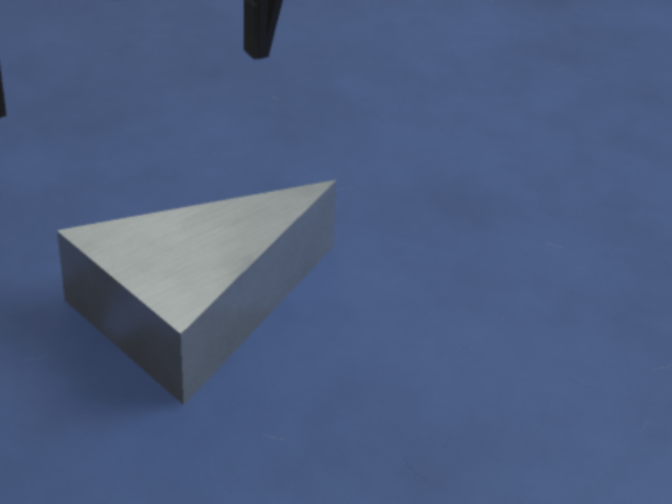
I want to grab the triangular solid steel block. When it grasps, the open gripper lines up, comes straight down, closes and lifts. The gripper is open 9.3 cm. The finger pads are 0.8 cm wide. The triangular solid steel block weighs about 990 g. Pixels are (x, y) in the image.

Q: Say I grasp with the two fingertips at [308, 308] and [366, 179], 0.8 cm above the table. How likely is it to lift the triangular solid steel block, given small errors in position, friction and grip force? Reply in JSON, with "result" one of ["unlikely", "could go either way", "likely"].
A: {"result": "unlikely"}
